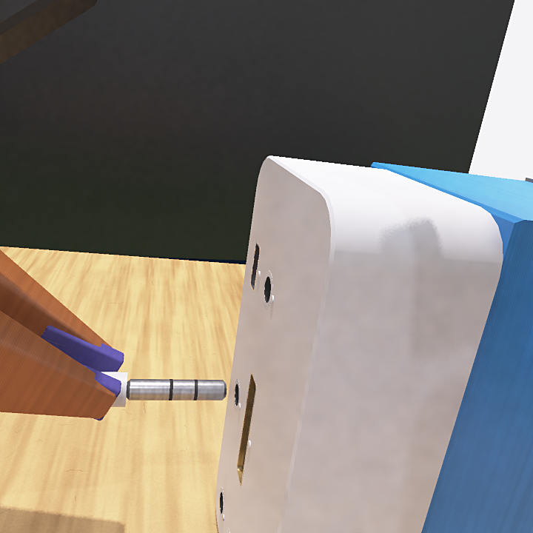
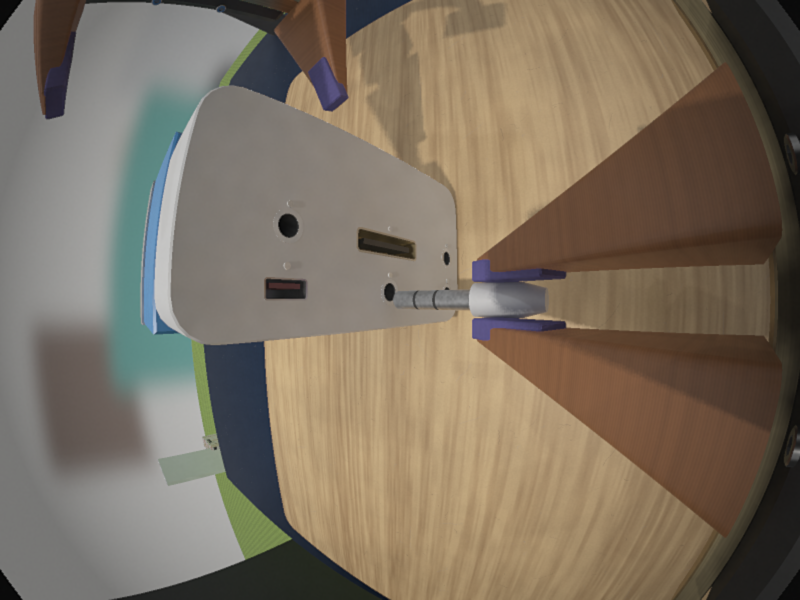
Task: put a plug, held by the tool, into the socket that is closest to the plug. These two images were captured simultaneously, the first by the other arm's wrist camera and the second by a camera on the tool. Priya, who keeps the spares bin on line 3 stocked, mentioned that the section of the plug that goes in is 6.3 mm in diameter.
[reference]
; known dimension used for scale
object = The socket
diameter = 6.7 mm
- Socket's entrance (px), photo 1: (236, 394)
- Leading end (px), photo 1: (225, 390)
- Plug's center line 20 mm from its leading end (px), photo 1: (160, 389)
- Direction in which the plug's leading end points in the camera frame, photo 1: [0.97, 0.06, 0.24]
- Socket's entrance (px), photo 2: (389, 292)
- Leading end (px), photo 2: (397, 300)
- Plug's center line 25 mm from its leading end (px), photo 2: (461, 300)
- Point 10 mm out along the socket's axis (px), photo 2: (412, 291)
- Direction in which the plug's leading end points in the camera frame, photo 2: [-0.79, 0.00, 0.61]
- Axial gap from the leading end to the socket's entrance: 3.2 mm
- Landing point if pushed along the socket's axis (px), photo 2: (390, 300)
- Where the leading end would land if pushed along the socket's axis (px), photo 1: (235, 390)
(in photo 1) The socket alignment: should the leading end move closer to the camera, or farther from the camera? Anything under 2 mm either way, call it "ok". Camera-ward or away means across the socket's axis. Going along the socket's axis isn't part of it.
Closer
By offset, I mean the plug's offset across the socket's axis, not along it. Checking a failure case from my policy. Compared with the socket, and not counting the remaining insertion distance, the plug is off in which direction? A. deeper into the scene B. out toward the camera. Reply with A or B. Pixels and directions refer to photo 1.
A
